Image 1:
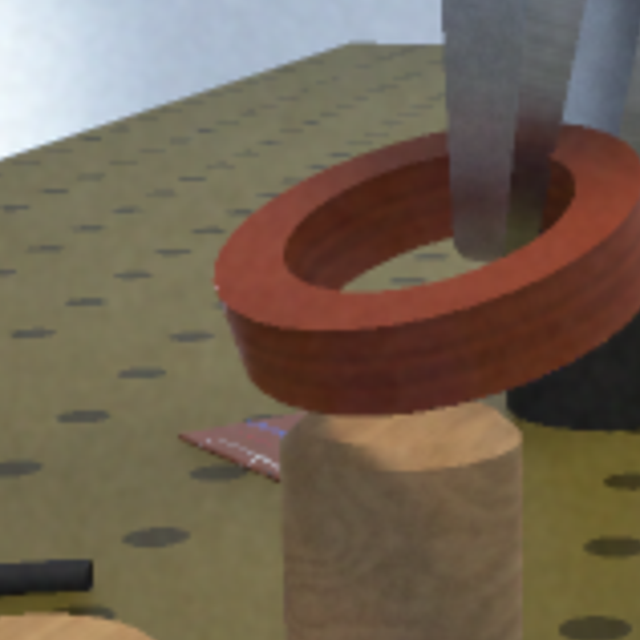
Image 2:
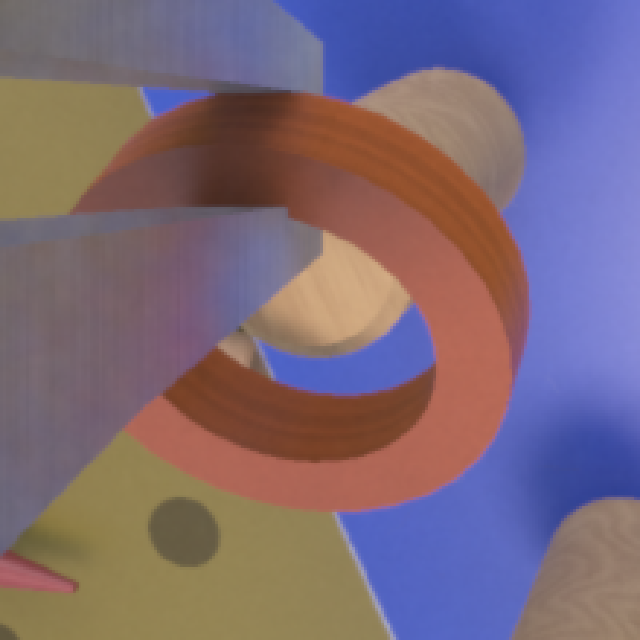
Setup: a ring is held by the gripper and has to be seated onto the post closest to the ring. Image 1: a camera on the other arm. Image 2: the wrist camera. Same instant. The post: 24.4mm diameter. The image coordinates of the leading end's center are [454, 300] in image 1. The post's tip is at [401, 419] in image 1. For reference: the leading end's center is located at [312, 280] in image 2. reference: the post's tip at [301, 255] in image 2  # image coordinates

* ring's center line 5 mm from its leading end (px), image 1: [441, 256]
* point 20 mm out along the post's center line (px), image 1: [398, 226]
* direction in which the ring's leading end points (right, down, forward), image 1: [0.19, 0.86, 0.47]
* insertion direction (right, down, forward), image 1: [-0.02, 0.98, 0.19]
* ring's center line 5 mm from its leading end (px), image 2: [294, 313]
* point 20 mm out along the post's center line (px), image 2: [220, 314]
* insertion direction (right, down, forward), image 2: [0.14, -0.20, 0.97]
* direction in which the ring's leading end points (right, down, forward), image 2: [0.12, -0.54, 0.84]
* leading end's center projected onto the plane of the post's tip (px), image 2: [357, 244]
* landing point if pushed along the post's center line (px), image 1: [456, 426]

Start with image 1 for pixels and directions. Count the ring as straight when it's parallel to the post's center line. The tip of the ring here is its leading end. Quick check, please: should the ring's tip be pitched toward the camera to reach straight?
Yes

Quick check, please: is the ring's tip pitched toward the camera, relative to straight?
No

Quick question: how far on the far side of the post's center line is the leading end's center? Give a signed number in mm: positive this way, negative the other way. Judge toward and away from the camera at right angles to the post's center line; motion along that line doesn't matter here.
-3.3

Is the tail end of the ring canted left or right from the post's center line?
left

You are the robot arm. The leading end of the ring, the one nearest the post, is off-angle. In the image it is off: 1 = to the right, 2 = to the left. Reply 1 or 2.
1

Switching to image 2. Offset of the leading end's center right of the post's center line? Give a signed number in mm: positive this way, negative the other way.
6.2

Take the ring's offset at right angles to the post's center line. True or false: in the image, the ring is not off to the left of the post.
True
